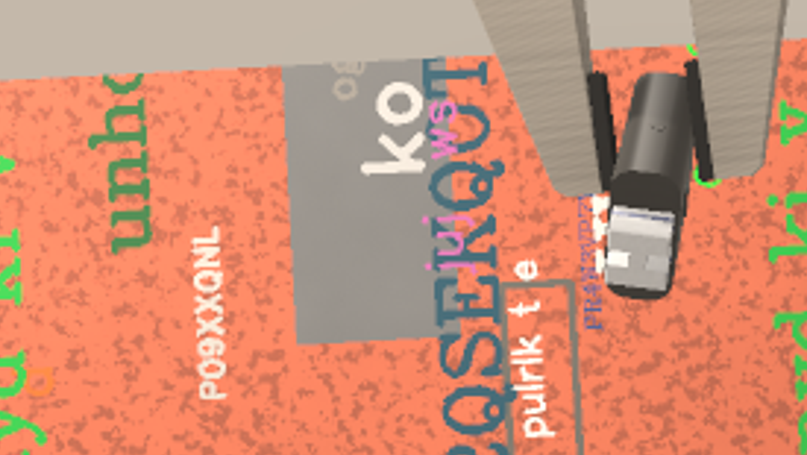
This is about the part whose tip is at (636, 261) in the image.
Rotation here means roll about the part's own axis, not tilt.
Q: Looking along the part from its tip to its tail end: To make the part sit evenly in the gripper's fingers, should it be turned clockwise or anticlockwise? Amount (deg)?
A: 16° anticlockwise

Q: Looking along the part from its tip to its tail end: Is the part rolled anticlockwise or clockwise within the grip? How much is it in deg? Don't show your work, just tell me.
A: 16° clockwise

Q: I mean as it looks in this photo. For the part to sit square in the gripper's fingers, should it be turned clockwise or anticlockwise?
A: anticlockwise
